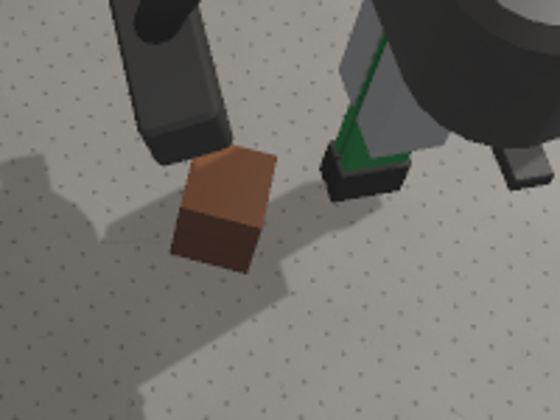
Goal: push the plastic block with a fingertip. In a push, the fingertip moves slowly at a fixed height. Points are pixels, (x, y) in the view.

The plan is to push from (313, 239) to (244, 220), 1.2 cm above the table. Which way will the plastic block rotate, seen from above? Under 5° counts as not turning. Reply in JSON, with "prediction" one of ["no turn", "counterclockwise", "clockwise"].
{"prediction": "no turn"}

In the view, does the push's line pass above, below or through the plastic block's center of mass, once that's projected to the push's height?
Through it

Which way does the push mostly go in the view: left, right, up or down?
left
